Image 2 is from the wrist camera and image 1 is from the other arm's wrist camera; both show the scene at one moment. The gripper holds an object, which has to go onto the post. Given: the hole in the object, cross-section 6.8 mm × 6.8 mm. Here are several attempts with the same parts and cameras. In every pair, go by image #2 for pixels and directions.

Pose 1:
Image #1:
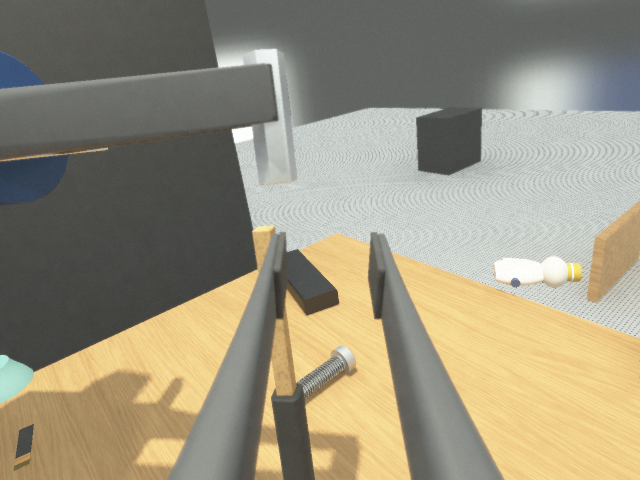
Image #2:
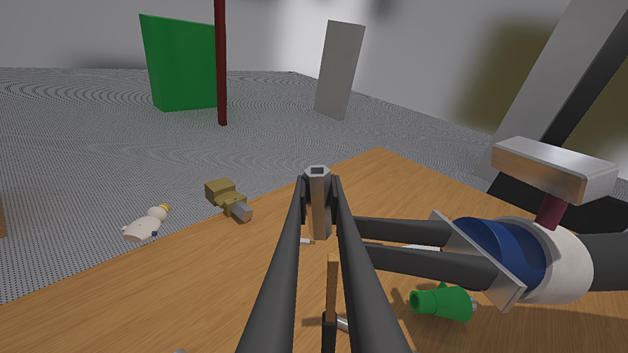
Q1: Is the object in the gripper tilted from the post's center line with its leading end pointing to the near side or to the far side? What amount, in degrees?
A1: 0.5 degrees to the far side
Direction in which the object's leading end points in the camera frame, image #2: [0.06, 0.86, 0.51]

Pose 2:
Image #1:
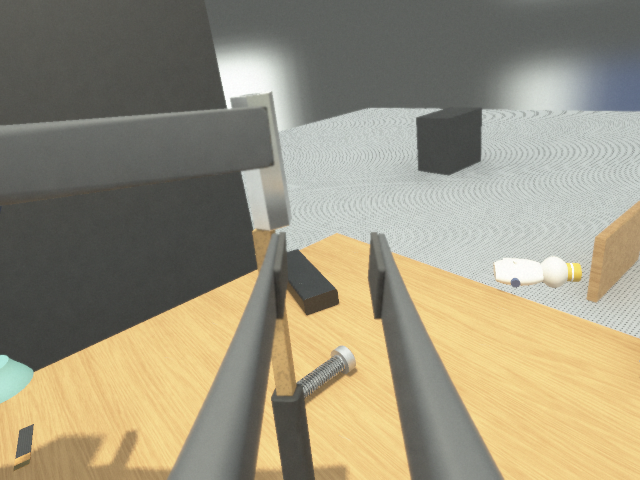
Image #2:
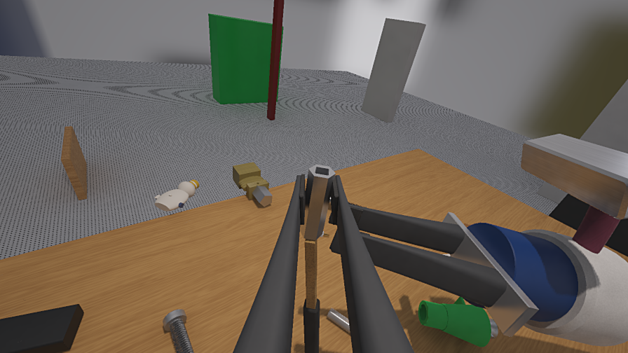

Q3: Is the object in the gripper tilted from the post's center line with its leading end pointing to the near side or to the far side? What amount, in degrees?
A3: 1.3 degrees to the far side
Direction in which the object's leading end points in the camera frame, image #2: [-0.14, 0.84, 0.52]
